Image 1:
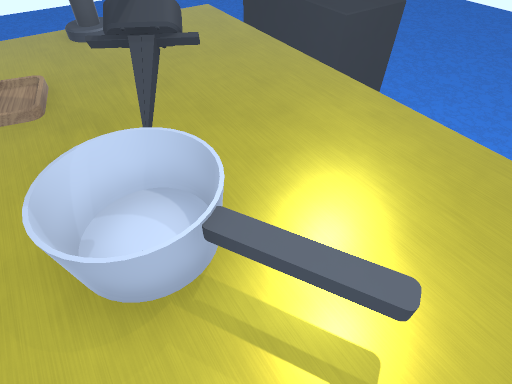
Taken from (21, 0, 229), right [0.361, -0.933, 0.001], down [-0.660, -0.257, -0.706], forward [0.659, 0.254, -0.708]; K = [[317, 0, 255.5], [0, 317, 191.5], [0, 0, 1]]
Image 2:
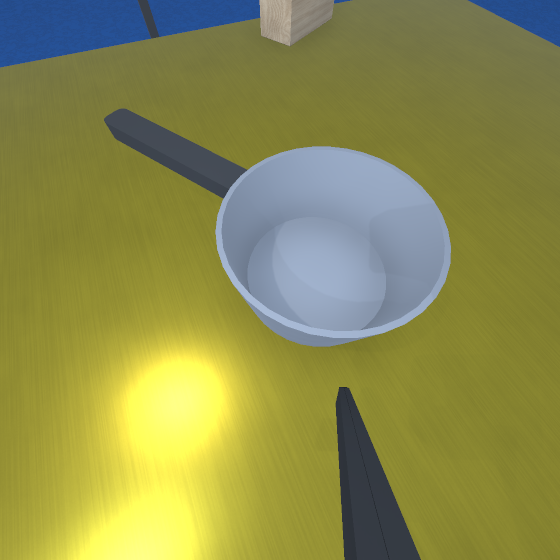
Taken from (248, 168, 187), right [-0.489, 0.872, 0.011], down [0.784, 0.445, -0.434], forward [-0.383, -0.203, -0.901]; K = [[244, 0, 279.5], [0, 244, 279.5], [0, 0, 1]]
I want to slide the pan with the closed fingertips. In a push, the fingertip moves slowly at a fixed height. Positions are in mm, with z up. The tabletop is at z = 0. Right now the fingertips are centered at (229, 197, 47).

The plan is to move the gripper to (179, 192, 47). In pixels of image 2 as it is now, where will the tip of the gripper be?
(367, 308)

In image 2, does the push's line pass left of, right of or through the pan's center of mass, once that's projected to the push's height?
Right of it

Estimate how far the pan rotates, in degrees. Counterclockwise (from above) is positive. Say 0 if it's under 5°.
11

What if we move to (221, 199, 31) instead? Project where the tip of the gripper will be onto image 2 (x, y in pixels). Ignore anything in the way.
(344, 383)

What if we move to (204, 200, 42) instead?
(361, 354)

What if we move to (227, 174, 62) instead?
(307, 362)

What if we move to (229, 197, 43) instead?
(339, 393)

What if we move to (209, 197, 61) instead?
(364, 353)

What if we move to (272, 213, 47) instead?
(337, 505)
